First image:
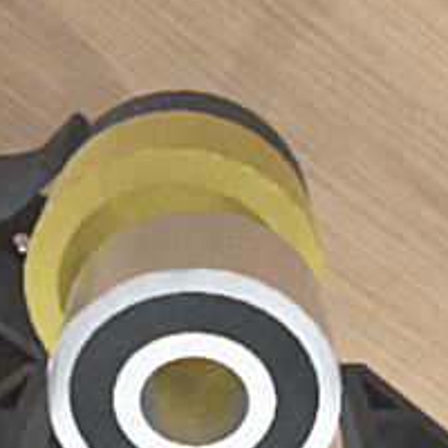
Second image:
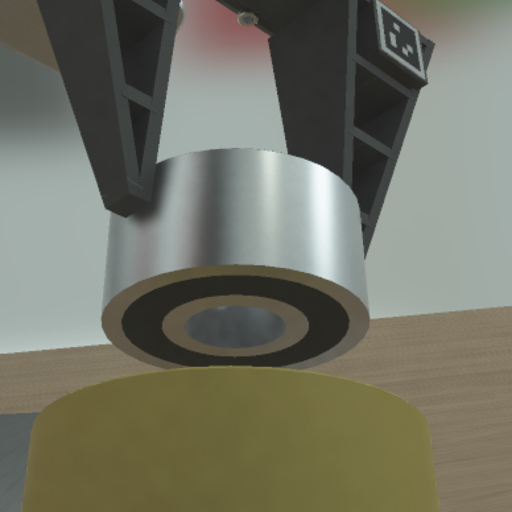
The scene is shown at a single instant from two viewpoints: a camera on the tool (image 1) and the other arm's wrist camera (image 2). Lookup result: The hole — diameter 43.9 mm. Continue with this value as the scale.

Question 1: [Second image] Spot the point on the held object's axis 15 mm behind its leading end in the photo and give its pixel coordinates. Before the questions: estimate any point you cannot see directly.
[235, 246]
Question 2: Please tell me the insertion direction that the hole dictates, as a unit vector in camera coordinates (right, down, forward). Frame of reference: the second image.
[0.00, 0.83, -0.56]
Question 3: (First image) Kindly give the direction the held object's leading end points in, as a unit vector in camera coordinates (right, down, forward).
[0.00, -0.55, 0.84]
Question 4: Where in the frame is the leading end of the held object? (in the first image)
[197, 331]
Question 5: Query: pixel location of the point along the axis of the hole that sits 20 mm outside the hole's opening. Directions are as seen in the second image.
[230, 311]
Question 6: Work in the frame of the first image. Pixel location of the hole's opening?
[175, 295]
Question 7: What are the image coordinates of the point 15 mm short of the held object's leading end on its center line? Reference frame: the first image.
[195, 382]
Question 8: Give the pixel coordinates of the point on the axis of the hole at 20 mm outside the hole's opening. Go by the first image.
[170, 352]
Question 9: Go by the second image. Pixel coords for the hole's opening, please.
[230, 439]
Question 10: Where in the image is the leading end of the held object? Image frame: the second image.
[235, 327]
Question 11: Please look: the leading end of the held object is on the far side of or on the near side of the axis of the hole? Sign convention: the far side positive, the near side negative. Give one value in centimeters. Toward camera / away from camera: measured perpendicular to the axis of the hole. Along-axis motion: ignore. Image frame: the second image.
0.6
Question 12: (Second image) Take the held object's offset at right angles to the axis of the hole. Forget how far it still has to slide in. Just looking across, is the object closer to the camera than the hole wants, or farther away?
farther away
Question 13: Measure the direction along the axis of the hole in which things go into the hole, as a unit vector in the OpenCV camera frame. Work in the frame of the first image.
[0.00, -0.55, 0.84]
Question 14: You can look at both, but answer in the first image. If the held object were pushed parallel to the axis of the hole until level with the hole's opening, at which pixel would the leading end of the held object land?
[199, 276]
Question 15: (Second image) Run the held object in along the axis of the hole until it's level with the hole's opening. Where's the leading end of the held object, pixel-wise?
[235, 452]
